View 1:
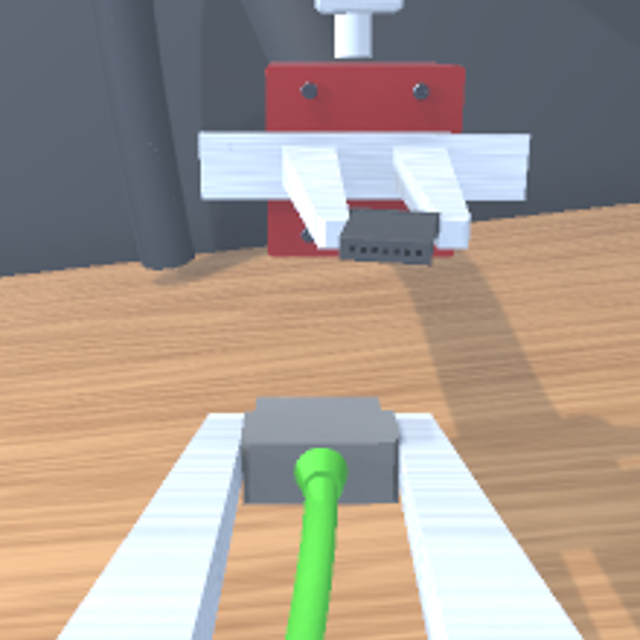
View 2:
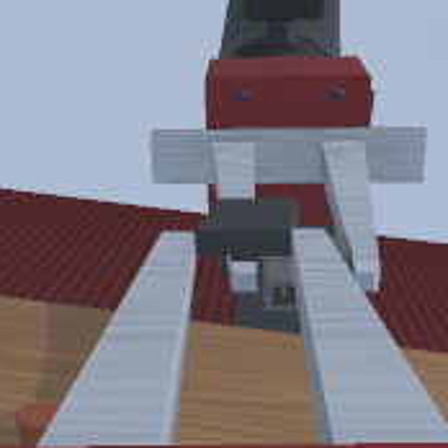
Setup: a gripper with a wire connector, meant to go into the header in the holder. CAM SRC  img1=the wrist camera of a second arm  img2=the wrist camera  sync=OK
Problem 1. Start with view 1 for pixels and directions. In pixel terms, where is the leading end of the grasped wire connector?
(385, 251)
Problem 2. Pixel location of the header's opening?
(317, 419)
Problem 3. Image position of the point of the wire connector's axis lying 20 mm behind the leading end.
(392, 226)
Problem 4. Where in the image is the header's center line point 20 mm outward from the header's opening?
(314, 385)
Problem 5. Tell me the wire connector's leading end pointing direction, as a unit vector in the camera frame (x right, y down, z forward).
[-0.14, 0.40, -0.91]
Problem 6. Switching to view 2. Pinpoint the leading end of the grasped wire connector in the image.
(258, 207)
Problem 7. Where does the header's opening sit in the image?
(309, 295)
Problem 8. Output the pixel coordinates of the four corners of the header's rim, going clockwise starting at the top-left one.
(272, 285), (345, 284), (345, 304), (272, 305)
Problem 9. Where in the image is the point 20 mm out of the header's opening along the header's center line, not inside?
(317, 336)
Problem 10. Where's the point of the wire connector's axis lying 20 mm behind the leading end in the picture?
(245, 235)
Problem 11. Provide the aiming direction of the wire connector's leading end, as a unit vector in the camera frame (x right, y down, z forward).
[0.17, -0.29, 0.94]
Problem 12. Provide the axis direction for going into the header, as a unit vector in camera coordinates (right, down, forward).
[0.01, -0.37, 0.93]
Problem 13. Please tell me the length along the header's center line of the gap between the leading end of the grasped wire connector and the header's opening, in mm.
12.9 mm
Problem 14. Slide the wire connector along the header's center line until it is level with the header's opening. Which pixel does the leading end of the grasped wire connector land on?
(256, 187)
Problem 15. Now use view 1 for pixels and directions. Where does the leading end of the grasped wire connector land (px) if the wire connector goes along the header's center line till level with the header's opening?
(392, 263)
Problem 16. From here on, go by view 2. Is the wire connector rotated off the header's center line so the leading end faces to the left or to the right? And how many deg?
right, 8.5°
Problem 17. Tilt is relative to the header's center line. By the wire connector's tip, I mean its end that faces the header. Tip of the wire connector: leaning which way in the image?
Right
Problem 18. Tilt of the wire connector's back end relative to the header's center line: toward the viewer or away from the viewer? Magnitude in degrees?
toward, 6.3°
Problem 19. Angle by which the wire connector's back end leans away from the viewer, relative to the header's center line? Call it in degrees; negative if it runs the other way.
-6.3
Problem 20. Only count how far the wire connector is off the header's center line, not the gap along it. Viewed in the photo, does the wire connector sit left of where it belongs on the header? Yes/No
Yes
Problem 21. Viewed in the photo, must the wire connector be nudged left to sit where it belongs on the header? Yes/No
No
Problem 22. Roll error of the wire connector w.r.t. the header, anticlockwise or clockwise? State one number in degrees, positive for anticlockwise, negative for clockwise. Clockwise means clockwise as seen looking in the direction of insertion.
1.7
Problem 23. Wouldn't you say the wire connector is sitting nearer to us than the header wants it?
Yes
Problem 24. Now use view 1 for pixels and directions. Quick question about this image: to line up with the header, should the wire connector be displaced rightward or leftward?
It should be displaced leftward.
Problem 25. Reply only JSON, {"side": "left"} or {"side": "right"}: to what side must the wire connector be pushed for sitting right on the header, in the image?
{"side": "left"}
